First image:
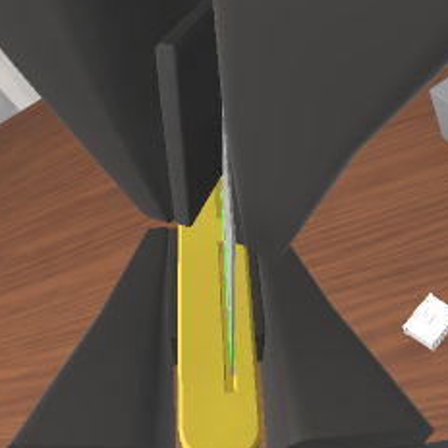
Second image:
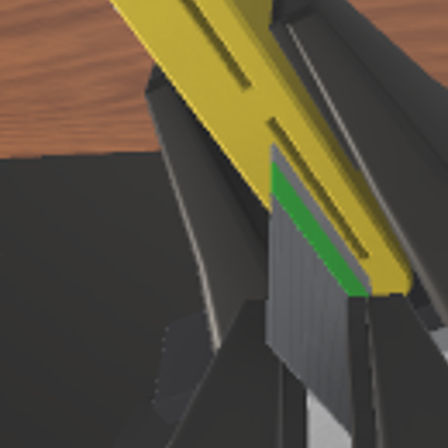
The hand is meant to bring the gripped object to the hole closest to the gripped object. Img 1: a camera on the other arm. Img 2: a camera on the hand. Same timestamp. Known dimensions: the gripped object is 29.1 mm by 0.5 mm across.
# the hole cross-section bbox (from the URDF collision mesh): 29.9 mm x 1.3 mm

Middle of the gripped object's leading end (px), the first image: (227, 294)
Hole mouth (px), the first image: (226, 309)
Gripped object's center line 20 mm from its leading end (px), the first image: (226, 216)
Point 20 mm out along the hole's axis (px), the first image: (225, 238)
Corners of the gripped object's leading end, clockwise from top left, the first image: (222, 229), (225, 229), (233, 372), (230, 372)
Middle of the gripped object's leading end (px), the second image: (324, 216)
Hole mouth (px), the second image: (322, 194)
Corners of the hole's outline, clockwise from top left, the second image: (266, 121), (274, 117), (370, 258), (363, 261)
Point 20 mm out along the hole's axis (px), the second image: (326, 296)
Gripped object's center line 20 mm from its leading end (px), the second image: (328, 324)
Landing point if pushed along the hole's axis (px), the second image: (323, 193)
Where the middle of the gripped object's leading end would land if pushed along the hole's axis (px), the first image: (227, 309)

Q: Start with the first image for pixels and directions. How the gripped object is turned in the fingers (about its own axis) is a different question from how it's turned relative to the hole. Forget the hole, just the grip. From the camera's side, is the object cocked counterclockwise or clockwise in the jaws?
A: counterclockwise

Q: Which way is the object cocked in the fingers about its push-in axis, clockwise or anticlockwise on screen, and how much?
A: anticlockwise, 26°

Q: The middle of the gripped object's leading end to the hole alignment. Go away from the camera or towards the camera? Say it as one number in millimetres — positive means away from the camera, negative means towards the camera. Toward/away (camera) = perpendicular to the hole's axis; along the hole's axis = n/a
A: 0

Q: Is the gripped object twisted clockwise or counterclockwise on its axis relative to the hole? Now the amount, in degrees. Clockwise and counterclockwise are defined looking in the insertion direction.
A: 0 degrees

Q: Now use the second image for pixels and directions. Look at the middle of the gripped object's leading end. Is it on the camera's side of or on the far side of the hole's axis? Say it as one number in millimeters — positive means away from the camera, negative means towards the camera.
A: 0
